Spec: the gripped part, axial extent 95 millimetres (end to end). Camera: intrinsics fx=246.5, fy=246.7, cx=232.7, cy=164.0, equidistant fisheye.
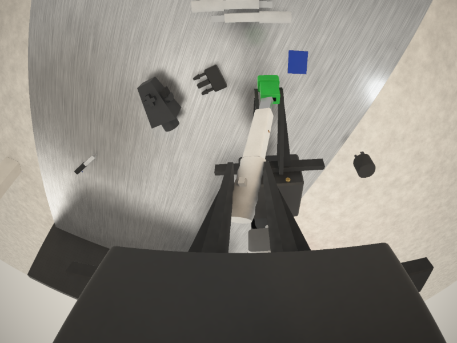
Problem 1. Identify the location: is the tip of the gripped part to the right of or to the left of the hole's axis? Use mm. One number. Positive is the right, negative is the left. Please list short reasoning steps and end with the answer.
Tip at (267, 99), hole at (270, 99)
Gap along the axis ≈ 2.5 mm
Pushed straight in, it lands at (267, 97)
Its miss has a component of 2.9 px to the left
Scale that way ≈ 1.34 px/mm
Offset = 2.9 / 1.34 = 2.2 mm
Final answer: -2.2

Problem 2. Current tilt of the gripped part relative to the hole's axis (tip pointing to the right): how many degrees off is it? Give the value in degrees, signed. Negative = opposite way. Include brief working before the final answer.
Tip at (267, 99)
50 mm back along its center line: (255, 151)
If it were straight, that would be at (273, 152)
The difference has a component of 18.2 px to the left
At about 1.67 px/mm, that's 18.2 / 1.67 = 10.9 mm
Its tail end leans asin(10.9 / 50) = 13° that way, so its tip points to the right
Final answer: 13

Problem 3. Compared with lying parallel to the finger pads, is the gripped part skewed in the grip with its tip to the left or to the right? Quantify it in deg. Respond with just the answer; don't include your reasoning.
right, 13°

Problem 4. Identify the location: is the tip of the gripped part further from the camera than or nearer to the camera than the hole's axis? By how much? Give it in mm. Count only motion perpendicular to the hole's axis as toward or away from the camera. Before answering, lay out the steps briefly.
Tip at (267, 99), hole at (270, 99)
Gap along the axis ≈ 2.5 mm
Pushed straight in, it lands at (267, 97)
Its miss has a component of 2.8 px nearer to the camera
Scale that way ≈ 1.03 px/mm
Offset = 2.8 / 1.03 = 2.7 mm
Final answer: nearer, 2.7 mm

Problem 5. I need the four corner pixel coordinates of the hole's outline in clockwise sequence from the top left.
(264, 97), (276, 97), (276, 101), (264, 101)

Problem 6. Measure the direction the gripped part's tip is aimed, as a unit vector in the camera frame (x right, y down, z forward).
[0.24, -0.80, 0.55]

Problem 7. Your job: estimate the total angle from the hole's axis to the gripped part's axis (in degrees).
13°
